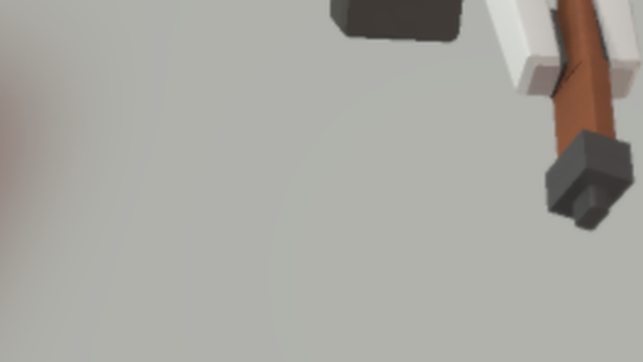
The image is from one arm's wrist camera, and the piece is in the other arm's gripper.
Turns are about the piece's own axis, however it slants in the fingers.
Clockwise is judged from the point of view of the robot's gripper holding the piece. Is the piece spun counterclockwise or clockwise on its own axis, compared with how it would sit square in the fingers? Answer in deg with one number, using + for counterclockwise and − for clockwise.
+14
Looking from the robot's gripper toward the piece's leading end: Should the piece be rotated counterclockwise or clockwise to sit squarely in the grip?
clockwise
